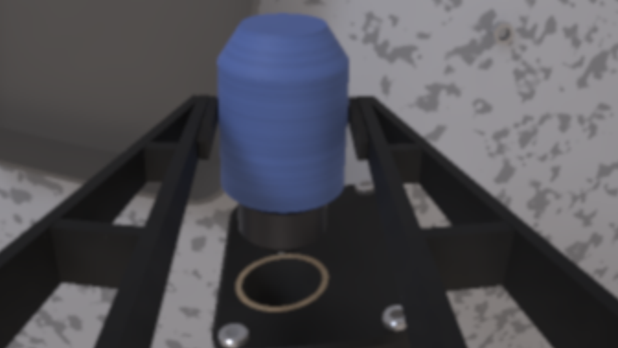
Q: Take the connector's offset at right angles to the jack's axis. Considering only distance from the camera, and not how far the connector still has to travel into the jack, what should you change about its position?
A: Move it farther from the camera
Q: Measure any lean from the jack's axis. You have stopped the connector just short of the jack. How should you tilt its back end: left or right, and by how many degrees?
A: Left, 7.9°
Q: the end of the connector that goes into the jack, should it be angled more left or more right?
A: right
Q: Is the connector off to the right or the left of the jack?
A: It's off to the right.
